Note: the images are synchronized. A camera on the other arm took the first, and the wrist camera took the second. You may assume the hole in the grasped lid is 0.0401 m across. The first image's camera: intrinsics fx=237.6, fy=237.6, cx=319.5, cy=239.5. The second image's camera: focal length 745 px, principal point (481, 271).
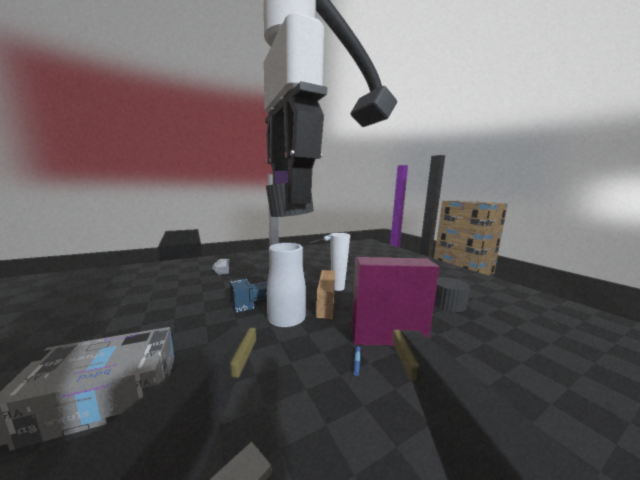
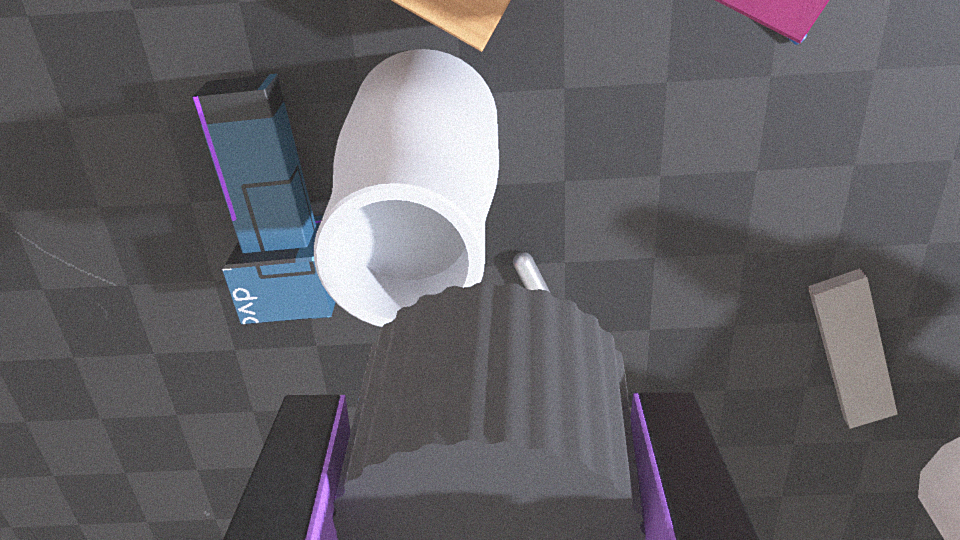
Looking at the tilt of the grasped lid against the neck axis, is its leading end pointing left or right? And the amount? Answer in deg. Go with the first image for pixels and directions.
Right, 8 degrees
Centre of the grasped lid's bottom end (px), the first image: (292, 213)
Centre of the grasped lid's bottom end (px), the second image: (495, 380)
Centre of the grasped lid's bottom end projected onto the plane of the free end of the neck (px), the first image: (292, 251)
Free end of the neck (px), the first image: (286, 246)
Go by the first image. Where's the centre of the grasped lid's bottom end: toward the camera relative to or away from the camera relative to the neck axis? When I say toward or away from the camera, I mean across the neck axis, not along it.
Toward
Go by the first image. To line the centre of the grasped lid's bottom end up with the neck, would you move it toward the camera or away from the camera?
Away
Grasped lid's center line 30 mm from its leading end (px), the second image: (487, 530)
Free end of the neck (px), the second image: (399, 262)
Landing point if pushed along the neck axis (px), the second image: (493, 260)
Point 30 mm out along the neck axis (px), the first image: (285, 221)
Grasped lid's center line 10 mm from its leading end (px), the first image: (291, 204)
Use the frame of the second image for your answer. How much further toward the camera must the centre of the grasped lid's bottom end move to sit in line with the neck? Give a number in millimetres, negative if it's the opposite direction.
-2.8
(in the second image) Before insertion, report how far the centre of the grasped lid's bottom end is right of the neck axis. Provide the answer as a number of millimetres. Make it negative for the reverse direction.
+21.3
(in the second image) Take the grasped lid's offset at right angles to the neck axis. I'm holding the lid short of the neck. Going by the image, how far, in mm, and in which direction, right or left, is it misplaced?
21.3 mm, right
